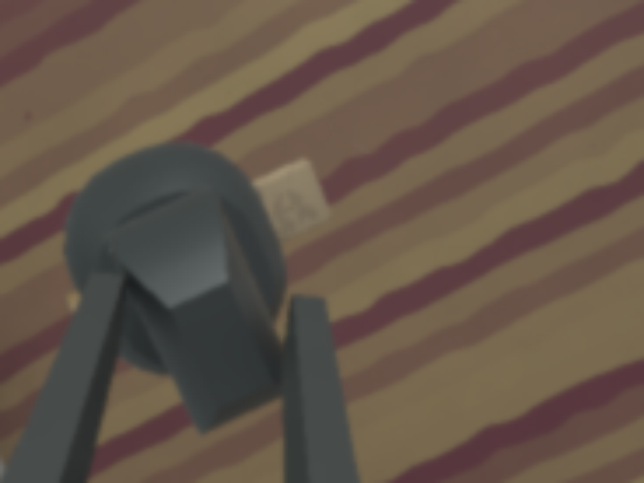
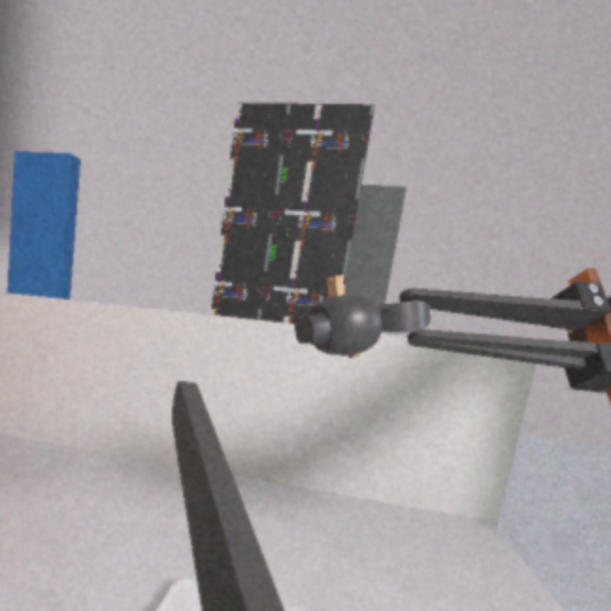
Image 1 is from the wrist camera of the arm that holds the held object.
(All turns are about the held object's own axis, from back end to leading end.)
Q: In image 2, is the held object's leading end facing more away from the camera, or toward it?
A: Toward

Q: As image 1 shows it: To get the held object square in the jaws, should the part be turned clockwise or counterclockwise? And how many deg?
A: 30 deg clockwise
